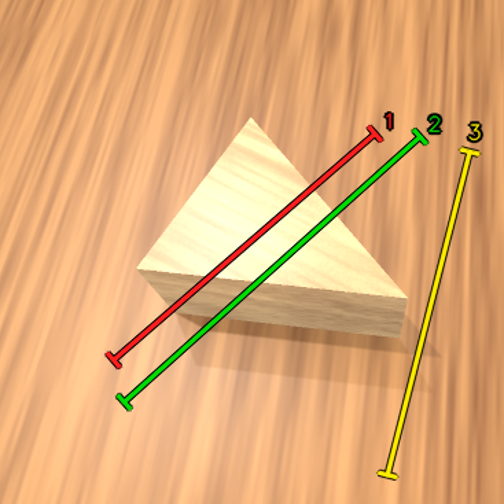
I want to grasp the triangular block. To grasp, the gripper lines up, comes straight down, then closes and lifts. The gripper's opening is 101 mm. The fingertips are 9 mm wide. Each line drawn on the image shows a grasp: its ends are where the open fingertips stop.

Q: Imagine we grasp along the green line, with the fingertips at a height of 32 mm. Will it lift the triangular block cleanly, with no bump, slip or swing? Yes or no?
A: Yes
